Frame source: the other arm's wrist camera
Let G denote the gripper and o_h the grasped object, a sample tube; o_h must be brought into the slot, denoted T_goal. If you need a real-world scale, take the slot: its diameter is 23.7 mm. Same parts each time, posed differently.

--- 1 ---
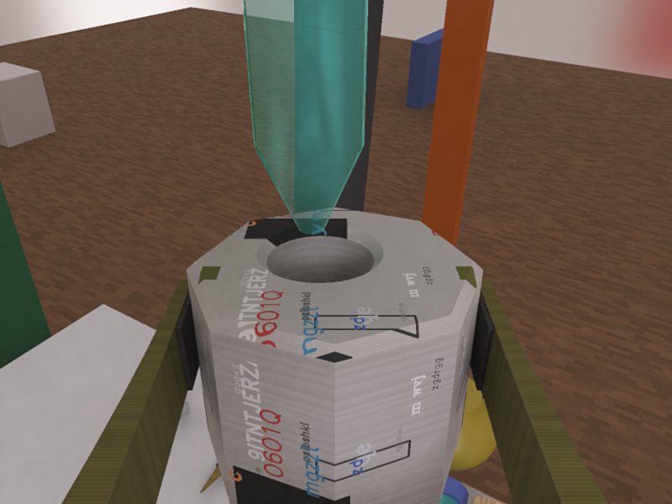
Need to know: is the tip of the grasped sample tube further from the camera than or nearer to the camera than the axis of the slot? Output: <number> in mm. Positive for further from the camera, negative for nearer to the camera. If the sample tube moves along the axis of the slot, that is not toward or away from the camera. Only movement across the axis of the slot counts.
+4.8

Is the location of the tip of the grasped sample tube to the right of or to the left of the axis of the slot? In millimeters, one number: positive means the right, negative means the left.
-1.8

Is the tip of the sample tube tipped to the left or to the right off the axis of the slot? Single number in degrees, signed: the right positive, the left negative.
0

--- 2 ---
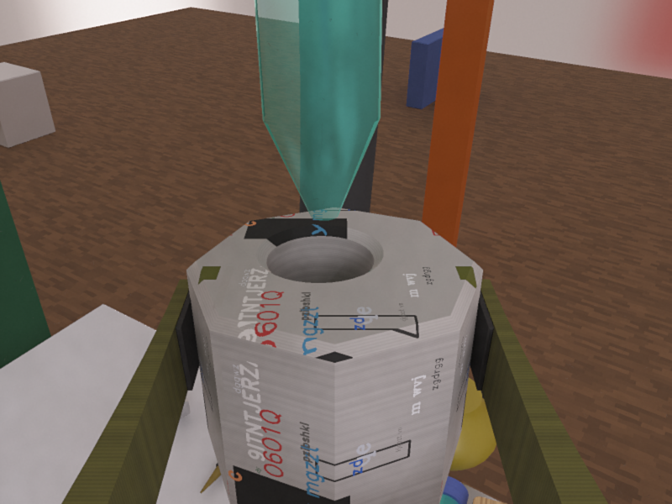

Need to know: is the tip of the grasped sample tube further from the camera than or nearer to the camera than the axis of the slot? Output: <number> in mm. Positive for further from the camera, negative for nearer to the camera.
-3.3

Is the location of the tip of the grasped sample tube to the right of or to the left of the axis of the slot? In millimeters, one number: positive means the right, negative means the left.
+1.0

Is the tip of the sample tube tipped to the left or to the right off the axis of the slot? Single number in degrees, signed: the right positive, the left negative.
+1

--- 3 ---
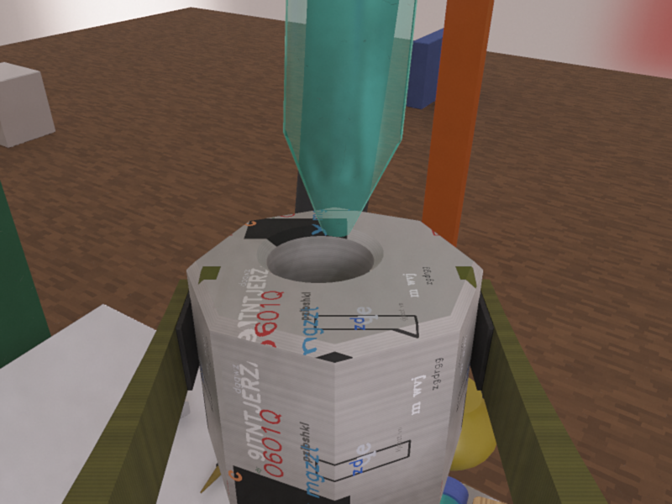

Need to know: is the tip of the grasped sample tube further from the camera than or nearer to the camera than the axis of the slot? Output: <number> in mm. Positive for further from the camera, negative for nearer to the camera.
-5.6

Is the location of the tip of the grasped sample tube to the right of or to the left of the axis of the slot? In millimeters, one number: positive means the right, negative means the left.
+3.4

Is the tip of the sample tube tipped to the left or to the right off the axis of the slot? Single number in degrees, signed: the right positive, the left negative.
-3

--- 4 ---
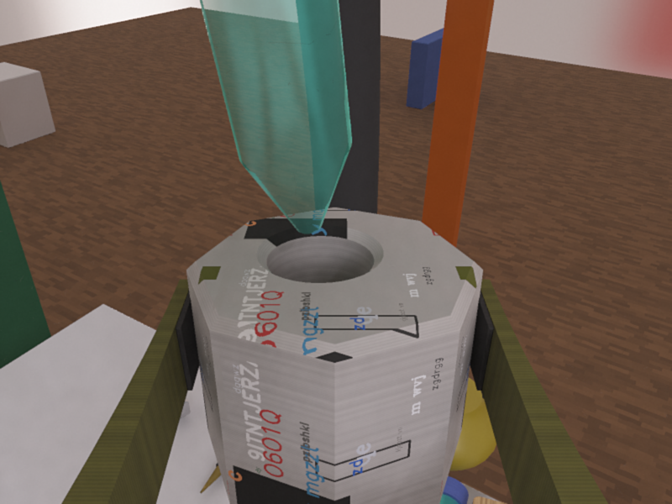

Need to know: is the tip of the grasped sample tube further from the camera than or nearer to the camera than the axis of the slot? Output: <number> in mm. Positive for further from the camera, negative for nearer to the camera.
+2.9

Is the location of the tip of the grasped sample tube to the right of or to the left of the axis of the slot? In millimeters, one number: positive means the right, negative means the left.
-2.4

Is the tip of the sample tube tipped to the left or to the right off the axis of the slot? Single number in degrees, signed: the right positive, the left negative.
+7

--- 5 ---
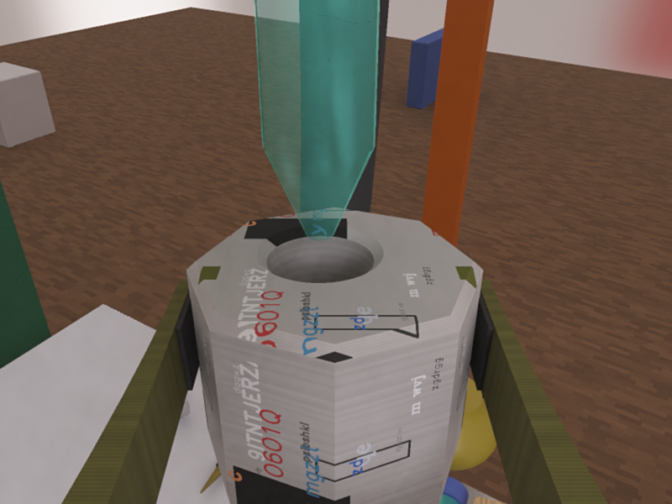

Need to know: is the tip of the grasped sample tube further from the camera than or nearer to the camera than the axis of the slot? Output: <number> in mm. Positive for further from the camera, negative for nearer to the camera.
0.0

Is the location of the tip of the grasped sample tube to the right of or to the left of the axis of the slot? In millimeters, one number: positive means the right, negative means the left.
0.0

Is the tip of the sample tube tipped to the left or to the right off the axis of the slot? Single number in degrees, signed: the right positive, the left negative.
0

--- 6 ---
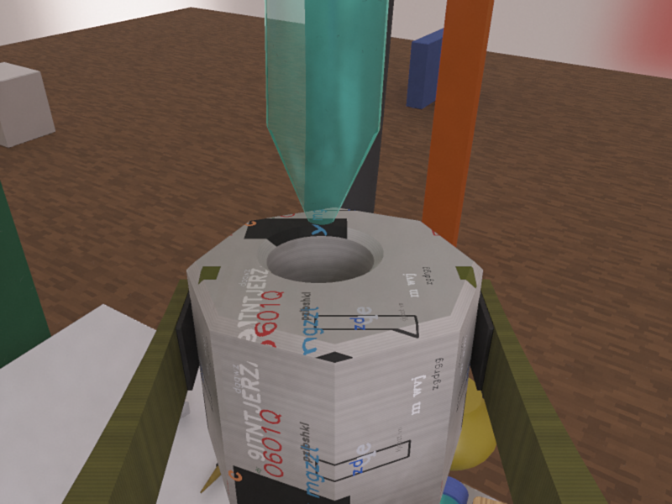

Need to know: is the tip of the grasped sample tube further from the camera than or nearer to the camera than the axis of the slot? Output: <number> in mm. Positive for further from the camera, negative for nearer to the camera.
+0.5

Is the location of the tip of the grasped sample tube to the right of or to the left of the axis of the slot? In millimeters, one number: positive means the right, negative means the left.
+0.2

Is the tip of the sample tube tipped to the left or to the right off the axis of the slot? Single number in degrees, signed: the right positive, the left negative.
-2

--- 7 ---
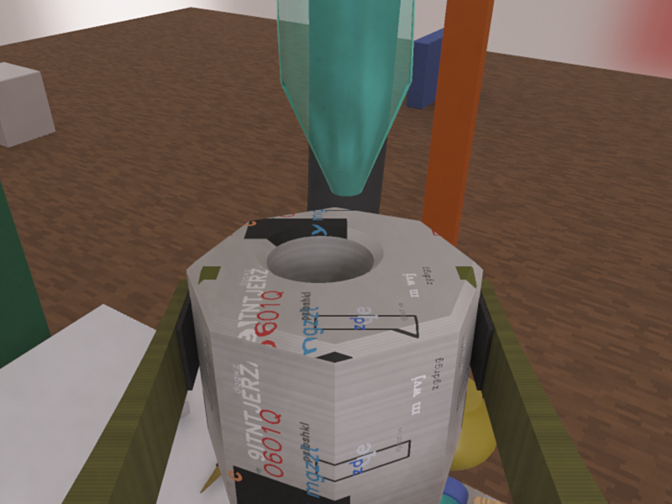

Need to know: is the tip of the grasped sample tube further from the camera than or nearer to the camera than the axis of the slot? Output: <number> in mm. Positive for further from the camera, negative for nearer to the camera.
-11.0

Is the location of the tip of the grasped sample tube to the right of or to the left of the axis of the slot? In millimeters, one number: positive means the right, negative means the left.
+5.4

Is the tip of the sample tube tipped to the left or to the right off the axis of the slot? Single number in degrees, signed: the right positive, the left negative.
+1

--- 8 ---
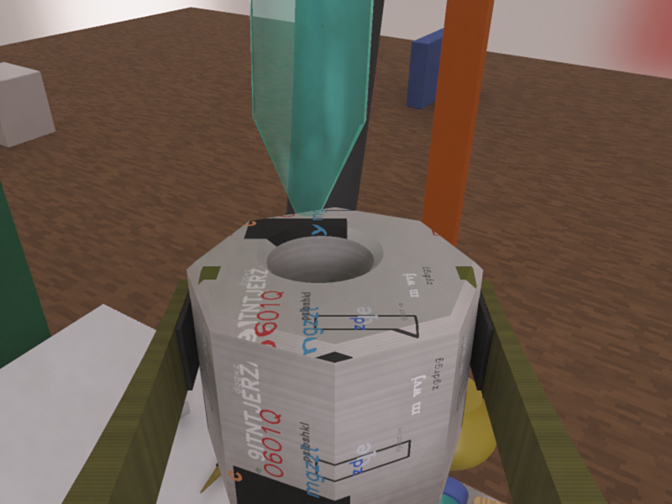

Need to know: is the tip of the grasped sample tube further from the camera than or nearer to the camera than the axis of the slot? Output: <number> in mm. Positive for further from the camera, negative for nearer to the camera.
+1.4

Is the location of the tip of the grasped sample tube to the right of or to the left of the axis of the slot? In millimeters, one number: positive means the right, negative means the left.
-2.5

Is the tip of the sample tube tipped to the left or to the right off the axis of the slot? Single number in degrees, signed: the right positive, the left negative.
-2
